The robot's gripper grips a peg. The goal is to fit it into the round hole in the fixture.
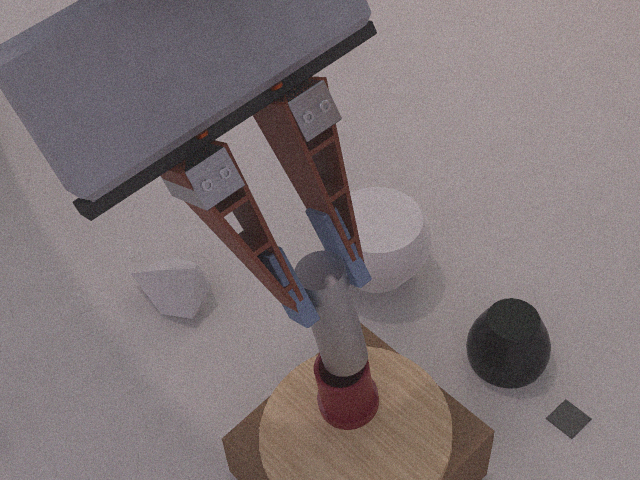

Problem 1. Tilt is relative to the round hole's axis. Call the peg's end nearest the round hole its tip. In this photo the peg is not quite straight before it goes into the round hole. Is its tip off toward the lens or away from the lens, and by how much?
Toward the lens, 5.0°
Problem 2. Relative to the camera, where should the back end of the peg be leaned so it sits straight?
Toward the camera
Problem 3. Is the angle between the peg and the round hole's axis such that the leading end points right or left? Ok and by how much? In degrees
Right, 3.0°
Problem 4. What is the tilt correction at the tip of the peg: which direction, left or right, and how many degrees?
Left, 3.0°
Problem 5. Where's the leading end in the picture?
(345, 357)
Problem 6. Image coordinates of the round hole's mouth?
(341, 366)
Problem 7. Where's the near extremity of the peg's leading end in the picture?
(349, 375)
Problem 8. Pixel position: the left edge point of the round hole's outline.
(318, 371)
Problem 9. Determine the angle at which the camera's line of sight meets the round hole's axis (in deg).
30.4°
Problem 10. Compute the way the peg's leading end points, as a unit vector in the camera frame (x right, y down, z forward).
[0.19, 0.66, 0.72]
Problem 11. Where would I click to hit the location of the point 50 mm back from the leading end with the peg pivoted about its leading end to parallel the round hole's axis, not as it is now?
(332, 295)
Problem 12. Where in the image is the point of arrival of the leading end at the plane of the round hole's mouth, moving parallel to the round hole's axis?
(346, 362)
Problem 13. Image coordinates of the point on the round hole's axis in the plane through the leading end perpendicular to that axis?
(339, 360)
